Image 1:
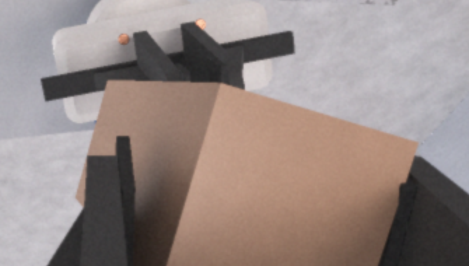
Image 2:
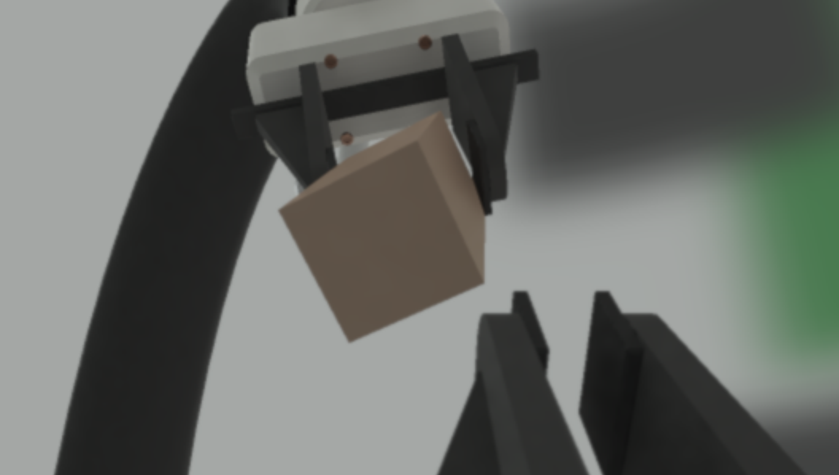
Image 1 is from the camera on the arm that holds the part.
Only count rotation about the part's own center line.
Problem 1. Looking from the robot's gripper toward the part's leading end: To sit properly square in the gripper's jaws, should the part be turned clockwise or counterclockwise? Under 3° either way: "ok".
counterclockwise
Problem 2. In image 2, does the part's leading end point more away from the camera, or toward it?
toward
